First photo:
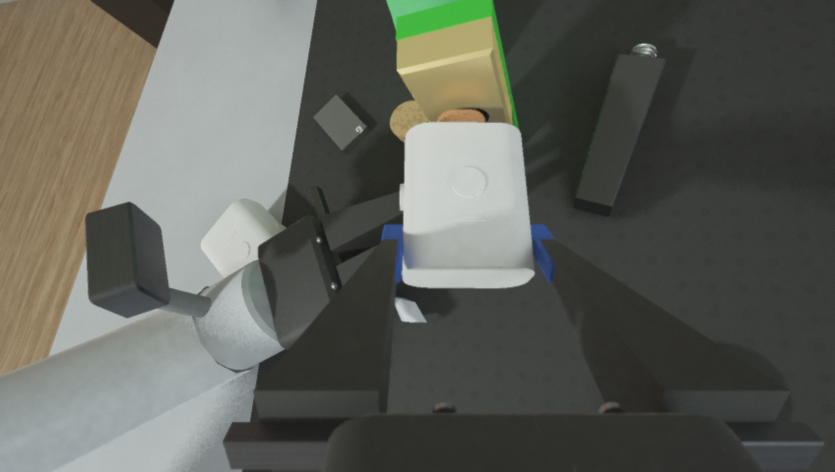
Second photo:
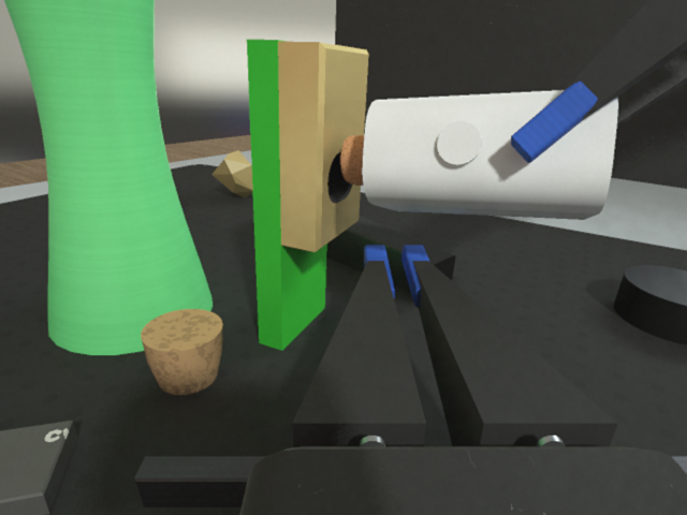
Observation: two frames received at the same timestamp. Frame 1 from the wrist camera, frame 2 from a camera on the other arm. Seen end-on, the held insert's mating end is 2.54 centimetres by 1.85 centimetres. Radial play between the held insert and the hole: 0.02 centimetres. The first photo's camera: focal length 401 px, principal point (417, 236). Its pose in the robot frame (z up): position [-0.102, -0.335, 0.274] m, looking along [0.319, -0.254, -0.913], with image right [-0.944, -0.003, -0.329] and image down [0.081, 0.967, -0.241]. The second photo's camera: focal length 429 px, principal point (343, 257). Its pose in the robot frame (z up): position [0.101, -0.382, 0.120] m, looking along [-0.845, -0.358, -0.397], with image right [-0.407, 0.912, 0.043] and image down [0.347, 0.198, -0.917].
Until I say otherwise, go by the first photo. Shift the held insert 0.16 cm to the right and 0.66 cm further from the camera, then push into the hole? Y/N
No. Swing the held insert's tail end 6 degrees further from the camera, pivoting on its tip. Twist it 19 degrees anticlockwise, as seen from its tail end. Then make that move, and guide it straight in.
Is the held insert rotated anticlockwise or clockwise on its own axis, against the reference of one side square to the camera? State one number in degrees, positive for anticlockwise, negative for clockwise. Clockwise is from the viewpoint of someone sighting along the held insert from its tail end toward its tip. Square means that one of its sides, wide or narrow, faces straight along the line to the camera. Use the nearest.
-7
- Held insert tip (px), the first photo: (460, 120)
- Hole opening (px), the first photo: (463, 119)
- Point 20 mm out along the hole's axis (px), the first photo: (464, 152)
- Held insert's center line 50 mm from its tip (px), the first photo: (464, 205)
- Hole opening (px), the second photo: (342, 176)
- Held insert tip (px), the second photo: (352, 161)
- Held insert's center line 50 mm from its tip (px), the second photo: (481, 161)
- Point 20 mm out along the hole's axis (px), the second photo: (387, 183)
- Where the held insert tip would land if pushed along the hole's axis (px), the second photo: (342, 160)
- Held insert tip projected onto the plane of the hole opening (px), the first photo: (460, 113)
